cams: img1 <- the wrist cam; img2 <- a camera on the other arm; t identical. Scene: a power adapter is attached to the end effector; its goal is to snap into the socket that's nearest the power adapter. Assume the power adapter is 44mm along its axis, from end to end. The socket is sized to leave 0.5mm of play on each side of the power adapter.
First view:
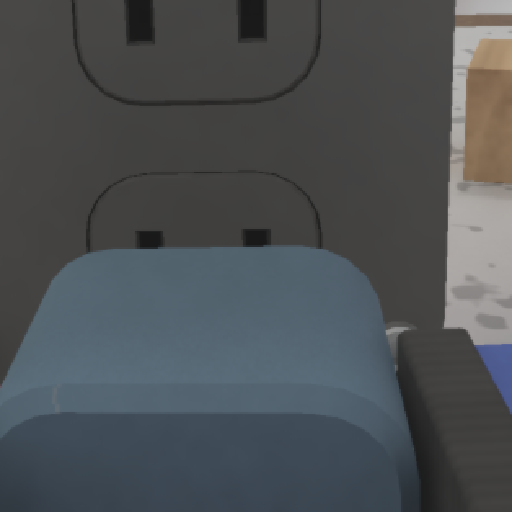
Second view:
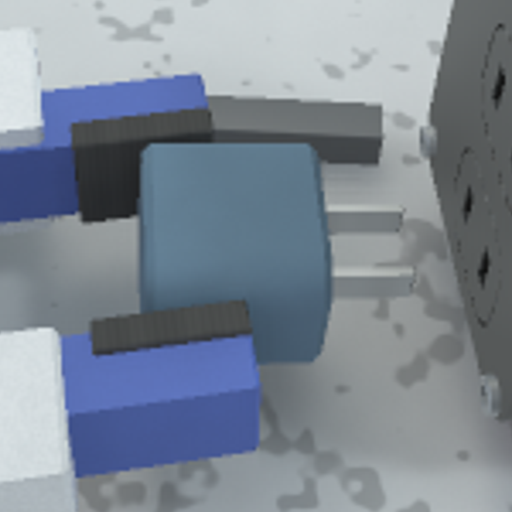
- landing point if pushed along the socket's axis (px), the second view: (477, 246)
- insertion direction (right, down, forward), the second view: [0.99, -0.03, 0.12]
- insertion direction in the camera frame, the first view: [0.08, -0.28, 0.96]
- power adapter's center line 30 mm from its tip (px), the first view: (203, 456)
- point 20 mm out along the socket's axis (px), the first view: (199, 339)
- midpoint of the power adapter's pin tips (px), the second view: (407, 250)
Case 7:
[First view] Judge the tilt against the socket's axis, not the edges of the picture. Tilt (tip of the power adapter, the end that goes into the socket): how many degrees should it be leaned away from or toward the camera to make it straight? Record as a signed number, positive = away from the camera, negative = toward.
-2°
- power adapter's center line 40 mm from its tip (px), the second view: (166, 253)
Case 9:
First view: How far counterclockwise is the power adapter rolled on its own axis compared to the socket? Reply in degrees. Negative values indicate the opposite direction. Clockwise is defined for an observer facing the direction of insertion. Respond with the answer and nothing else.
+1
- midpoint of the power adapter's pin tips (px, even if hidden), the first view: (218, 307)
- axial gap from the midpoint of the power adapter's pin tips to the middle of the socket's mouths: 12 mm
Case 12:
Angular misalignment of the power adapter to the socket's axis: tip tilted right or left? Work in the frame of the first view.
right
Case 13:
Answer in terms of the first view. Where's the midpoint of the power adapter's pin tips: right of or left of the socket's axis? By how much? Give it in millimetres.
right, 2 mm
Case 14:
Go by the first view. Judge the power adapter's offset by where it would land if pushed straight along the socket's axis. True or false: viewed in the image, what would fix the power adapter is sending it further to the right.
False
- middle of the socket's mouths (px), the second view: (475, 235)
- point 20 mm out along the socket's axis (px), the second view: (358, 242)
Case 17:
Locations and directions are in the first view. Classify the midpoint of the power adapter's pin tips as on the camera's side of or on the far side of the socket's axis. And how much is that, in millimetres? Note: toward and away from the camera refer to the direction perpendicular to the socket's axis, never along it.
0 mm
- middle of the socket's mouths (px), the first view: (203, 261)
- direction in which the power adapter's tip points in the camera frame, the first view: [0.12, -0.25, 0.96]
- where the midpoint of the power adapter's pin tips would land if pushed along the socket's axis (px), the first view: (219, 263)
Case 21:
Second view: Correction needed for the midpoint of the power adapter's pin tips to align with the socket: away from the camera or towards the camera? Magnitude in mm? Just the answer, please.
away, 1 mm
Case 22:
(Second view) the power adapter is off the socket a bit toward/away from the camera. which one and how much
toward, 1 mm
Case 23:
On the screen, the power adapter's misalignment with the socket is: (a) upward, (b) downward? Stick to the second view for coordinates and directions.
(b) downward
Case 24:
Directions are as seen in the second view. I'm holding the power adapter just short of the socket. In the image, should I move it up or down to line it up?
up
